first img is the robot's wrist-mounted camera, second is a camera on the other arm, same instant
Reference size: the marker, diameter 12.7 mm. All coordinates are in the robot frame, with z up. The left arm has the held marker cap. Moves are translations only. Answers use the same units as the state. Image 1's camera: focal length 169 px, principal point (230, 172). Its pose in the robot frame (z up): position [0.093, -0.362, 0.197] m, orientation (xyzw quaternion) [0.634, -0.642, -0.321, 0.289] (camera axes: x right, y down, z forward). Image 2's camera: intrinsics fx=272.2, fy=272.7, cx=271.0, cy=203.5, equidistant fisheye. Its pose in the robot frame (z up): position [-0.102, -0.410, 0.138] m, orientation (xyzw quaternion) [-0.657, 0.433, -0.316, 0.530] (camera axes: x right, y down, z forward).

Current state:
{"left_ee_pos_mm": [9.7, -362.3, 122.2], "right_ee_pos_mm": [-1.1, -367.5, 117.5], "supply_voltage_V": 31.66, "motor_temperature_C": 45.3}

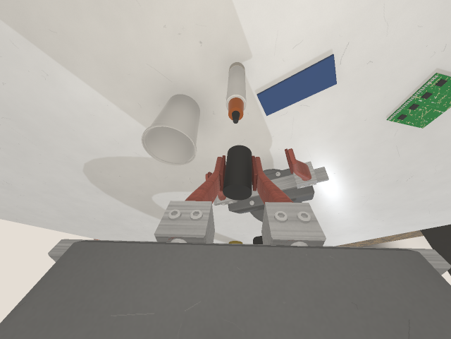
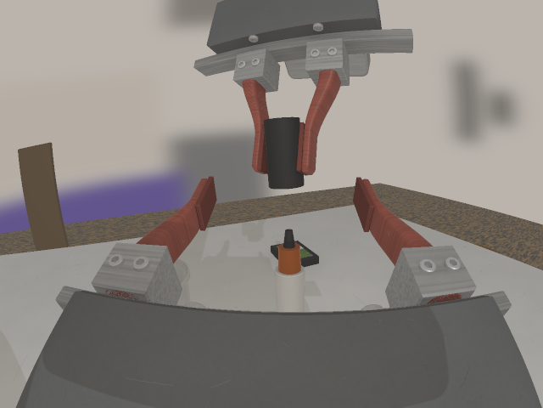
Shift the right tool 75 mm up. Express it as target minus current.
[0.0, 0.0, 75.0]
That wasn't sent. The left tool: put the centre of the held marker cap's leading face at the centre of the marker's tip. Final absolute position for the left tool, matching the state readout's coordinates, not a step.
[18.3, -359.3, 97.6]
